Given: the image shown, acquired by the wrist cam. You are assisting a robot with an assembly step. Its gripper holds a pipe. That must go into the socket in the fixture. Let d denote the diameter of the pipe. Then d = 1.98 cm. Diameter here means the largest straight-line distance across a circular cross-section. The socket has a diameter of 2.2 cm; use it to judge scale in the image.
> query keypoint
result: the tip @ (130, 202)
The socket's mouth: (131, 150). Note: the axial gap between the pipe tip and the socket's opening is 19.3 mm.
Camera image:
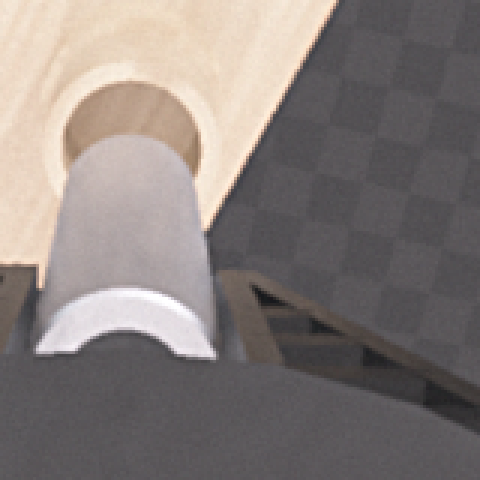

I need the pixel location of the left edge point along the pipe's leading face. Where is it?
(62, 198)

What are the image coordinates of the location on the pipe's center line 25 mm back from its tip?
(129, 242)

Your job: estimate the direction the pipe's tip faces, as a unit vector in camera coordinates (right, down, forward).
[-0.06, -0.34, 0.94]

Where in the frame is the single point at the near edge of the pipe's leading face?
(133, 134)

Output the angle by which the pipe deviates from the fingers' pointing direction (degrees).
0°

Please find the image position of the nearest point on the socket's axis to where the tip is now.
(130, 184)

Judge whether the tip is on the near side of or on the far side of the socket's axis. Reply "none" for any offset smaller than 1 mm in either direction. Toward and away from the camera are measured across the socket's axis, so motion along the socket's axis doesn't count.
Far side

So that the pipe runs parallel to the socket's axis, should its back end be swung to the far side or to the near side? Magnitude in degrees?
Far side, 4°

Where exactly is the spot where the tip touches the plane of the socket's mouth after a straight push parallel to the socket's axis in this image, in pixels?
(131, 166)

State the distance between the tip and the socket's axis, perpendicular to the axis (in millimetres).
2.6 mm
